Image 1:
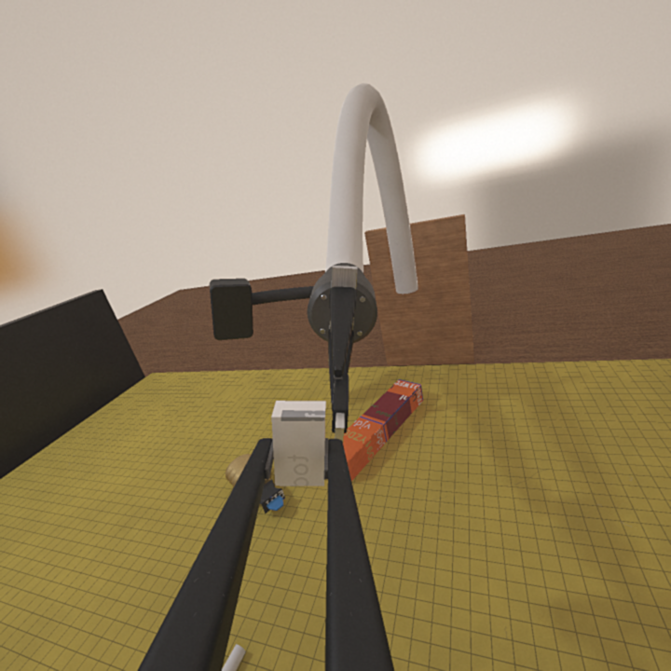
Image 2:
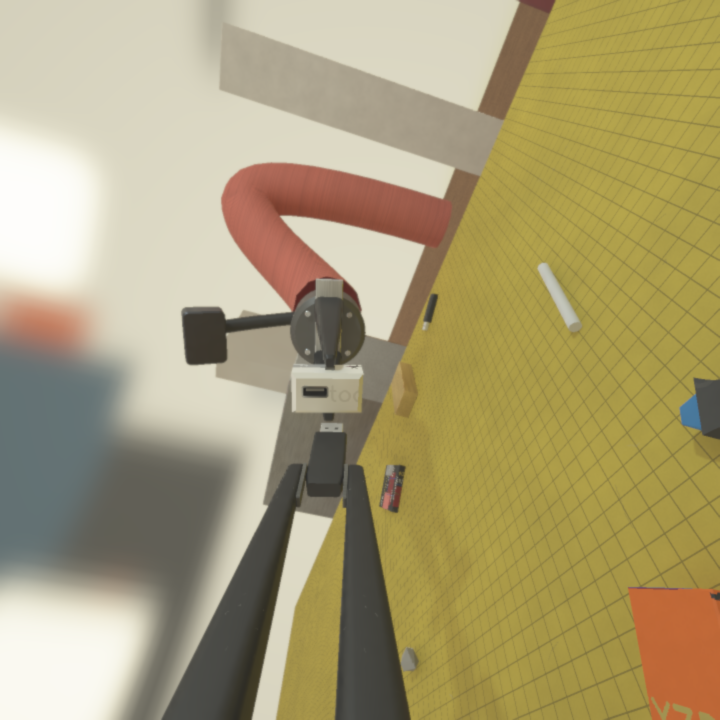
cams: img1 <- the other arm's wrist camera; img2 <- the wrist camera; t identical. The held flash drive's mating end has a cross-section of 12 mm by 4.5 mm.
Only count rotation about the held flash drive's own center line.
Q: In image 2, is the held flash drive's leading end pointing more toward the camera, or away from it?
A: Away
